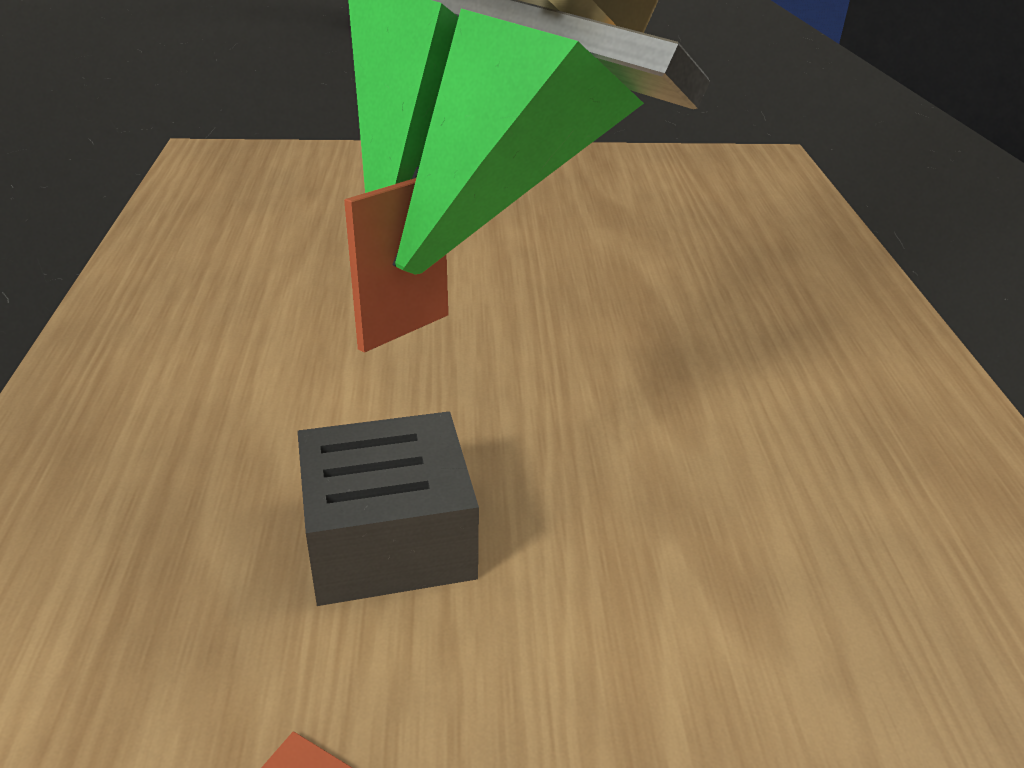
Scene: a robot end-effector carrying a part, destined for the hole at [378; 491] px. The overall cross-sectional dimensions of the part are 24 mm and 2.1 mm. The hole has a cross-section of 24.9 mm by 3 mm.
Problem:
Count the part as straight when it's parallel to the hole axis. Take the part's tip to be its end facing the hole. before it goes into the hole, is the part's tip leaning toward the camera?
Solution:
yes

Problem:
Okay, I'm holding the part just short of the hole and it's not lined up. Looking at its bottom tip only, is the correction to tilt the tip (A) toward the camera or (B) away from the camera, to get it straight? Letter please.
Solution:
B

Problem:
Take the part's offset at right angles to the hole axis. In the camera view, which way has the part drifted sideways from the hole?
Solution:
To the right

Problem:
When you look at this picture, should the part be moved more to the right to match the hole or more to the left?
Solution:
left

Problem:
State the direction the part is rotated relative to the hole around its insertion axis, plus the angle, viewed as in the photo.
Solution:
counterclockwise, 34°

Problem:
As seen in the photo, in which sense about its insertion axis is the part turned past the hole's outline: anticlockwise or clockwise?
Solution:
anticlockwise

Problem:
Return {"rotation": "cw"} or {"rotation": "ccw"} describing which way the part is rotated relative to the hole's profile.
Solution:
{"rotation": "ccw"}
